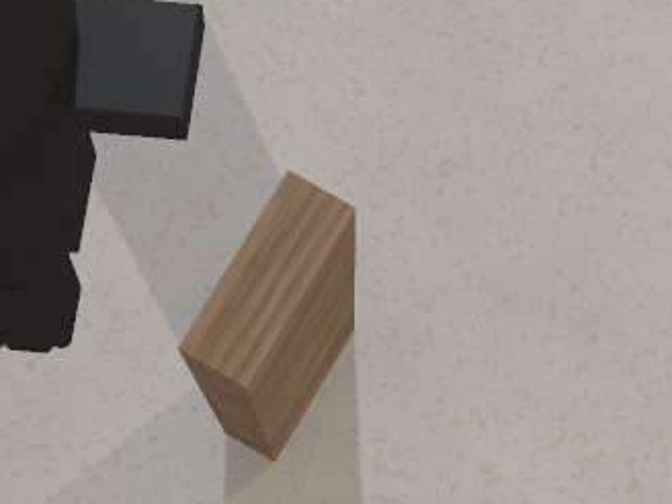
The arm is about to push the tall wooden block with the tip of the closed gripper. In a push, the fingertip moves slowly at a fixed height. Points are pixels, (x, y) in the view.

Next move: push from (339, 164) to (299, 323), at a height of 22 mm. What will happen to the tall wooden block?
It slides along with almost no turn.
